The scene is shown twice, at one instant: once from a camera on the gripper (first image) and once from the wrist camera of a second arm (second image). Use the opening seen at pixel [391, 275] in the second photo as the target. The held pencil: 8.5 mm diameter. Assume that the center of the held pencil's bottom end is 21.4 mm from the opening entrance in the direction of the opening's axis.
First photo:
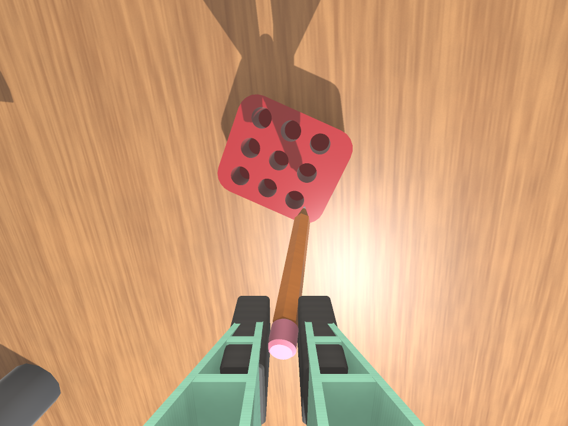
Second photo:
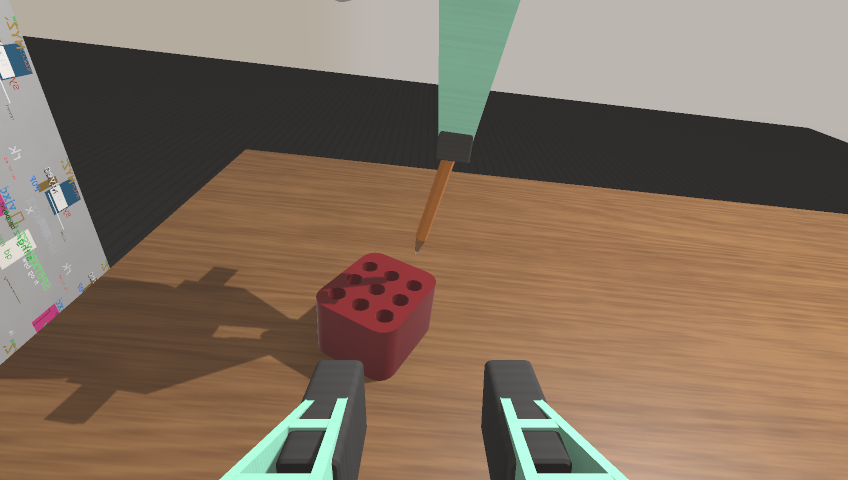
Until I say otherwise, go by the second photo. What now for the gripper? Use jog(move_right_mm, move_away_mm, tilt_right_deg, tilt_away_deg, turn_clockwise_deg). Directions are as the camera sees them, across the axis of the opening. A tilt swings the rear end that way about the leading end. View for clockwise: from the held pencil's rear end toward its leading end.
jog(-15.6, 1.3, -10, 2, 0)
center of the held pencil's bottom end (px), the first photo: (304, 207)
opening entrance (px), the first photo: (306, 173)
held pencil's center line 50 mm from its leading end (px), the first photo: (295, 262)
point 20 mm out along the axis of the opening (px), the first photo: (305, 179)
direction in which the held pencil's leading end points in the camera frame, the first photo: [0.14, -0.47, 0.87]
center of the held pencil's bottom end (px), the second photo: (415, 254)
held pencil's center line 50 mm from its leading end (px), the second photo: (436, 194)
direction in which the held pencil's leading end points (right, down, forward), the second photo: [-0.28, 0.79, 0.54]
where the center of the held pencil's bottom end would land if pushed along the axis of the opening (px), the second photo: (412, 278)
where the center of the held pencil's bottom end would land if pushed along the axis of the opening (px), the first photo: (306, 197)
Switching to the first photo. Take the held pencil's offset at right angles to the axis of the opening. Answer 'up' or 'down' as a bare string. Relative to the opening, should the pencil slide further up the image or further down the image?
up
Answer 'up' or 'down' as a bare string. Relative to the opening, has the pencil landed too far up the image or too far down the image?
down
